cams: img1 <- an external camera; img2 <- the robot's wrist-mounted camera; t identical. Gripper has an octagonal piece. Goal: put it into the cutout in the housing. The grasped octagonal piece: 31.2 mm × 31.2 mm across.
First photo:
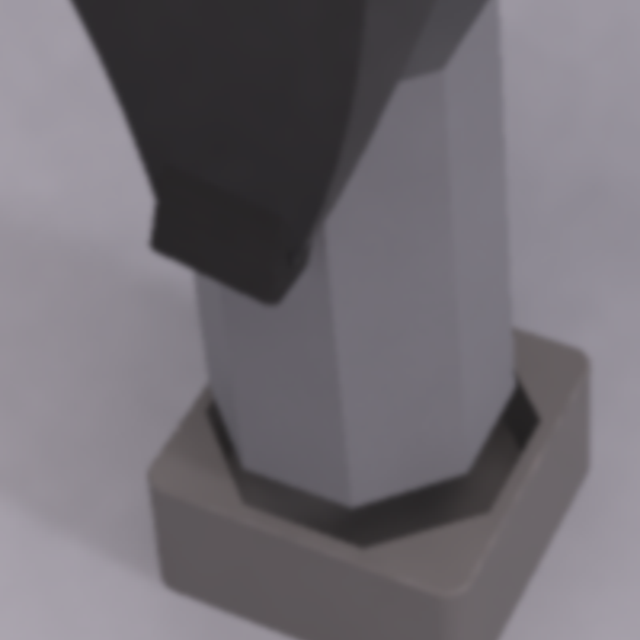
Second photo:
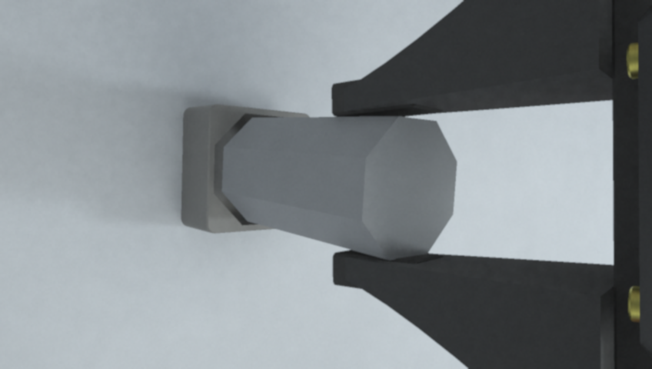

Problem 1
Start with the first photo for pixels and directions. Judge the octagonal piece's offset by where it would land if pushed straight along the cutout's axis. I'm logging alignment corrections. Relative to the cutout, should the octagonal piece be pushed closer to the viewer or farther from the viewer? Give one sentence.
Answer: It should be pushed closer to the viewer.
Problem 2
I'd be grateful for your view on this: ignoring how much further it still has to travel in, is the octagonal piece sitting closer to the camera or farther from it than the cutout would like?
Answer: farther
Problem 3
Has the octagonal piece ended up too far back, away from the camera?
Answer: Yes
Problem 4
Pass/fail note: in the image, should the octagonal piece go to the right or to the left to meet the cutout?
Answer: To the right
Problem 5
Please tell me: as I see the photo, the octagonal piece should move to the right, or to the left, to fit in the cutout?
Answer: To the right
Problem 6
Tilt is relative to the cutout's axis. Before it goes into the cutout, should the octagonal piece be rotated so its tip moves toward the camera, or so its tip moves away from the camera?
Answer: It should be rotated so its tip moves toward the camera.
